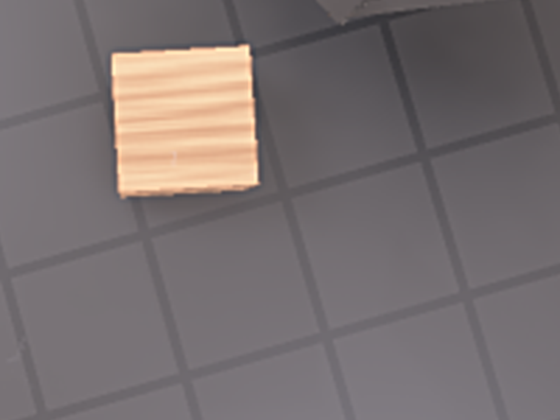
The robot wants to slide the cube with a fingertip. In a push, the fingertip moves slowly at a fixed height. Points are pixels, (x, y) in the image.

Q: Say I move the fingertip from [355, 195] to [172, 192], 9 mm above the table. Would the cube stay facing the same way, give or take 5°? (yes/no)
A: no
